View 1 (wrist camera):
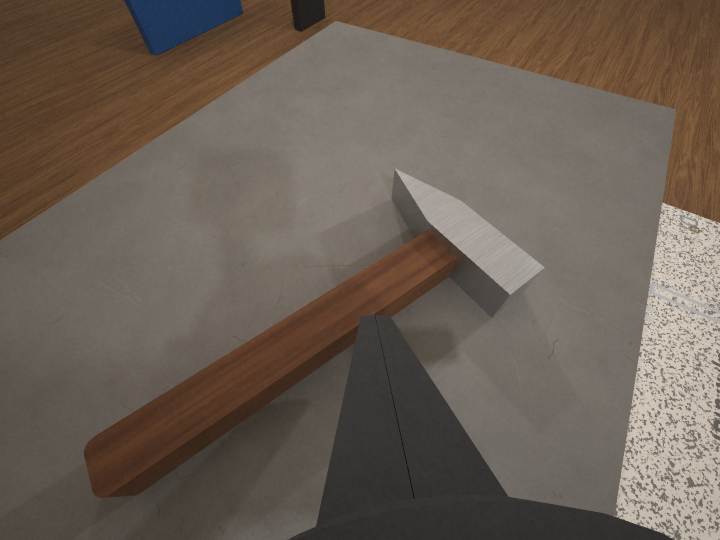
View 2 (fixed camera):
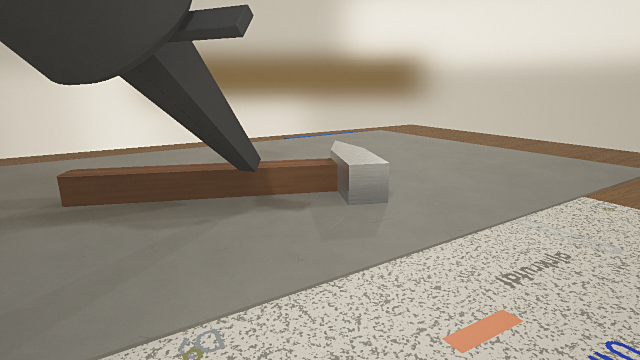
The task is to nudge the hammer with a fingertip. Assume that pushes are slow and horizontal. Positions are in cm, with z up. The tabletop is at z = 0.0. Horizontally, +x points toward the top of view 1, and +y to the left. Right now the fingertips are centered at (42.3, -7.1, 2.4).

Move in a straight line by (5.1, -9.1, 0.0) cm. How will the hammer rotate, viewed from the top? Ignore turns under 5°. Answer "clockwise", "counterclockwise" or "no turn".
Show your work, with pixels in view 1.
The push goes from (374, 323) to (527, 243).
In view 1, it goes mostly right.
The center of mass is at (445, 252). Projected to the push's height, it's at (449, 242).
The push's line passes below the center of mass.
Pushing right, below the center of mass, turns it counterclockwise.
Answer: counterclockwise
